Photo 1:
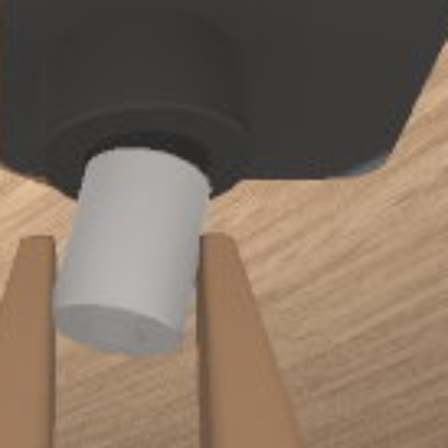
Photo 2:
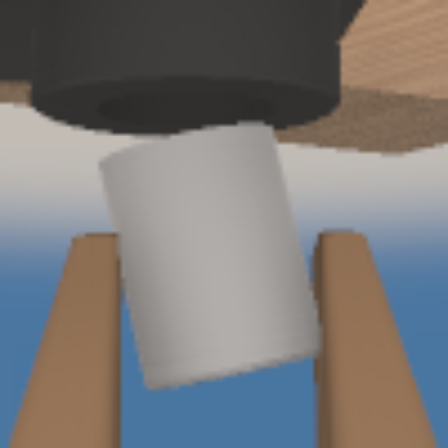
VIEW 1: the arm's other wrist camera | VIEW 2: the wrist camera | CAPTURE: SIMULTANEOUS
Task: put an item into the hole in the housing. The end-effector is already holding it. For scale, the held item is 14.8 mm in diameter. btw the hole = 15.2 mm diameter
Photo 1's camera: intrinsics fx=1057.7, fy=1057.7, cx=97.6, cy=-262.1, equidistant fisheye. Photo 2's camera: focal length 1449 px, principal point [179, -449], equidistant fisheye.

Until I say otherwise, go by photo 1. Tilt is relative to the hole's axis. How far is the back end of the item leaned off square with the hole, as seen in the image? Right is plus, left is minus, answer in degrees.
-12°
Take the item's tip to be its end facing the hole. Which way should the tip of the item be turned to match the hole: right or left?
Left
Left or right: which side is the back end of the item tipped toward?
Left
